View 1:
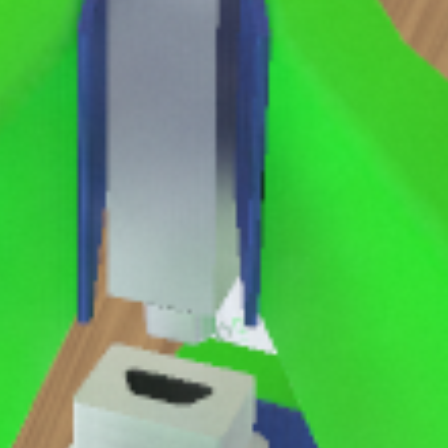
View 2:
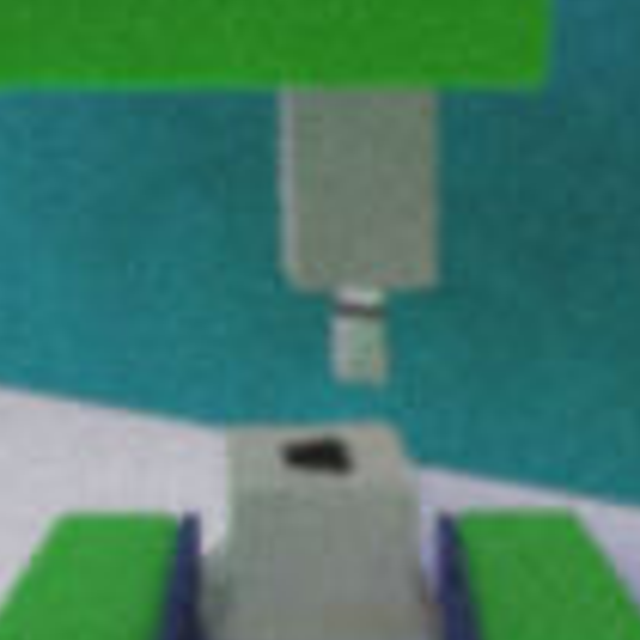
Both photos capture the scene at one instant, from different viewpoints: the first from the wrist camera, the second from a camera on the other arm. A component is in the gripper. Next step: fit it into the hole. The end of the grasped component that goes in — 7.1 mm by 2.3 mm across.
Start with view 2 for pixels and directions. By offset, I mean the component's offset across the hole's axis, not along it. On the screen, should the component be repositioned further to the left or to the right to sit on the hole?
It should be repositioned further to the left.
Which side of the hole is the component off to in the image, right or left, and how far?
Right, 2.2 mm
